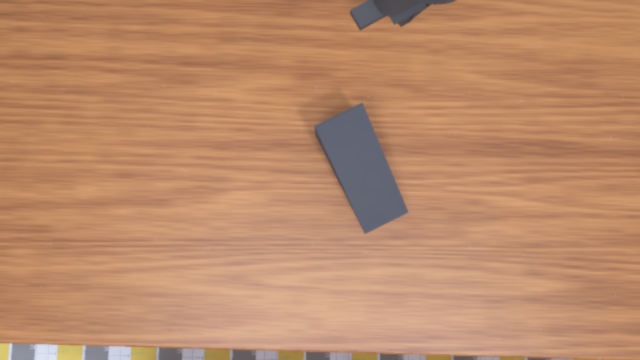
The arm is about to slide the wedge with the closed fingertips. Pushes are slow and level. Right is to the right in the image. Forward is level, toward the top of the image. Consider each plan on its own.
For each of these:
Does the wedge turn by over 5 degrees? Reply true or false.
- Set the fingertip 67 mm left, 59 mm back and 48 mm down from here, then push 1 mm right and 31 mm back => true
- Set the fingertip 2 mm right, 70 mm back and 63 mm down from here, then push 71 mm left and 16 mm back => true
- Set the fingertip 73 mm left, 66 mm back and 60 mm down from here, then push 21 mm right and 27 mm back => false
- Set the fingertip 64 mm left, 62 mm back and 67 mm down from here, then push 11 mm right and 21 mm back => false
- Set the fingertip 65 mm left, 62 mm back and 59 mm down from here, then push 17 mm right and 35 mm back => false
